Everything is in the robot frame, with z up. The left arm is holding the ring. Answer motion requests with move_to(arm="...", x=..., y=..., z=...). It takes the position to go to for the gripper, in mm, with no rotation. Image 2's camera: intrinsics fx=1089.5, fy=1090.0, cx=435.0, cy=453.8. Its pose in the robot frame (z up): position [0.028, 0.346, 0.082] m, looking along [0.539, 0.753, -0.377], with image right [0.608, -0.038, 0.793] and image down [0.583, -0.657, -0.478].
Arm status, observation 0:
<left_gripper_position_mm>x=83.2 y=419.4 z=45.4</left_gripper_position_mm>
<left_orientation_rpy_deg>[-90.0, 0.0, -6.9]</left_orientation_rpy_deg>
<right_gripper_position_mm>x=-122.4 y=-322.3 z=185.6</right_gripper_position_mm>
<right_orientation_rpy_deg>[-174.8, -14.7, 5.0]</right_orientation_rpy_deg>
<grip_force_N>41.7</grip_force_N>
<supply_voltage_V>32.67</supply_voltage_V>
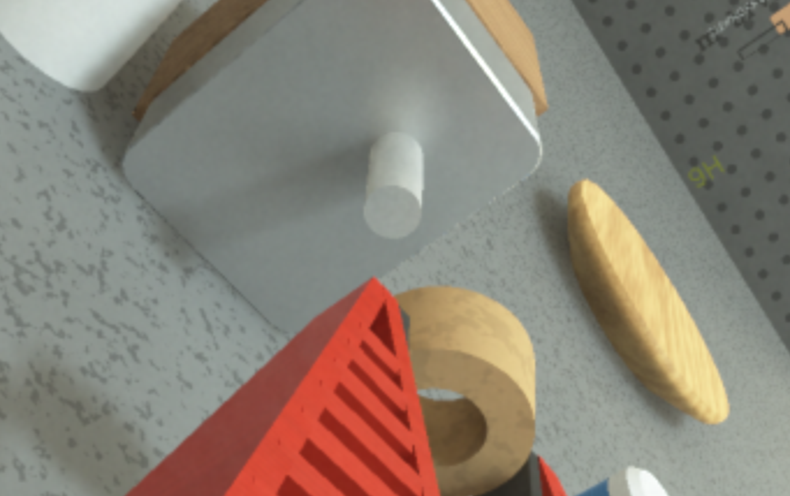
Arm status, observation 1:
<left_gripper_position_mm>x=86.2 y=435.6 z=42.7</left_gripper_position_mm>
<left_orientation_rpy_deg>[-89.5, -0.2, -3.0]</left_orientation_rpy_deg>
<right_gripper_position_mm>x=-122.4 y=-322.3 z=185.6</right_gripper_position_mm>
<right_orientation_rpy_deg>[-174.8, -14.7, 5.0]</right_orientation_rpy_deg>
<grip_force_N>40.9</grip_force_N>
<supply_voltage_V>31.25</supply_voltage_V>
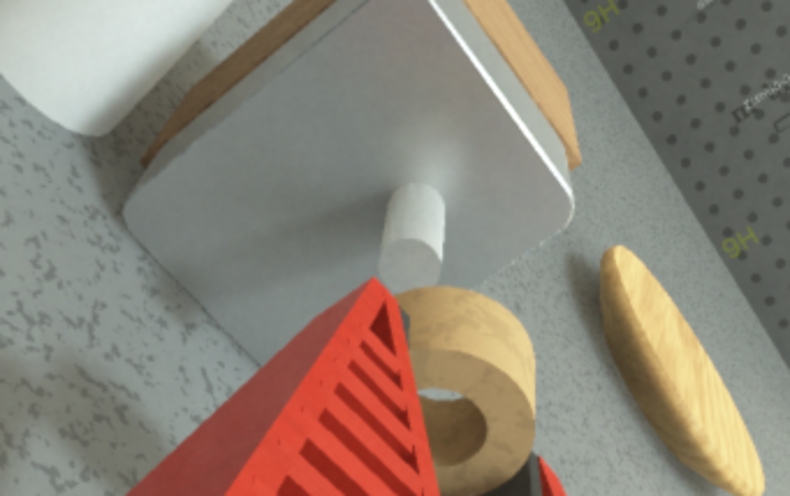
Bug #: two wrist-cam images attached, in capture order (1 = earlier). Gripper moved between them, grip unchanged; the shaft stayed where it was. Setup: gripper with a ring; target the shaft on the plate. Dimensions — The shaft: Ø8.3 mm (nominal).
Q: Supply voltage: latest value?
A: 31.25 V
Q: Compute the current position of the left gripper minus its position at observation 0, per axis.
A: x=3.0 y=16.2 z=-2.7
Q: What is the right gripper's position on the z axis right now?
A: 185.6 mm
